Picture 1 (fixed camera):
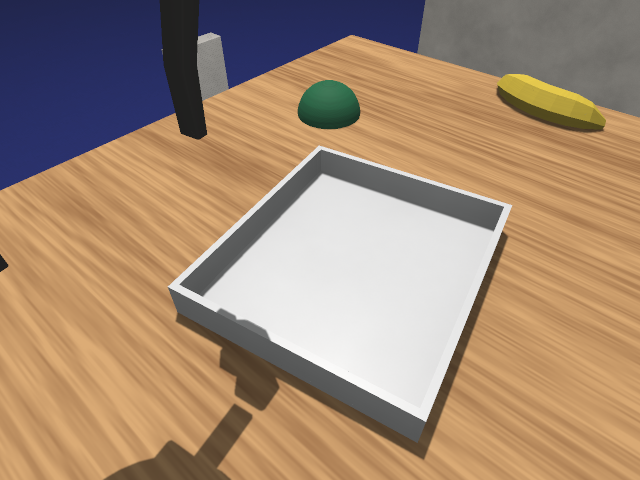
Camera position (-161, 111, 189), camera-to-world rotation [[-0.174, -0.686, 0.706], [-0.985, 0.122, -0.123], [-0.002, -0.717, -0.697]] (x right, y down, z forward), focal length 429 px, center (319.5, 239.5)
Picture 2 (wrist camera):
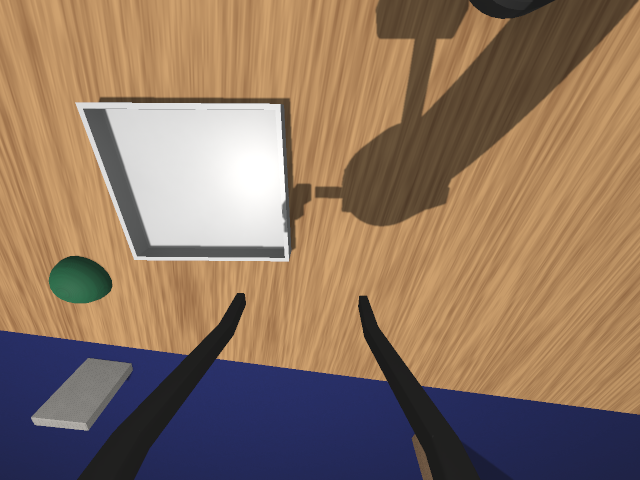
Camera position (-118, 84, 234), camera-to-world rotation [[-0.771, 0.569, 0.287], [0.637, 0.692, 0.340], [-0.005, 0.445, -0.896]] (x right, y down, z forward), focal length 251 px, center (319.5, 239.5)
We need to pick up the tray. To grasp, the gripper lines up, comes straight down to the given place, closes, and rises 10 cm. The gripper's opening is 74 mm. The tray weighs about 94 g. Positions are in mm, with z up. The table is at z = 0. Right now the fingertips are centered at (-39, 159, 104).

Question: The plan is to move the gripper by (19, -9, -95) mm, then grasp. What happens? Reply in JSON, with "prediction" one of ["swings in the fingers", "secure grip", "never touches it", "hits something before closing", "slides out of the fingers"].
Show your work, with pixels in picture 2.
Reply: Open fingertips: (251, 240) and (324, 242)
Their height above the table: 9 mm
Way in: clear.
The fingers overlap it by 12 mm from their tips.
Width at the pads: 3 mm
Once gripped, the pads press on it head-on.
Weight: about 94 g
Center of mass: (204, 188), 91 mm horizontally from the middle of where it's gripped
The pads can hold that.
Answer: {"prediction": "secure grip"}
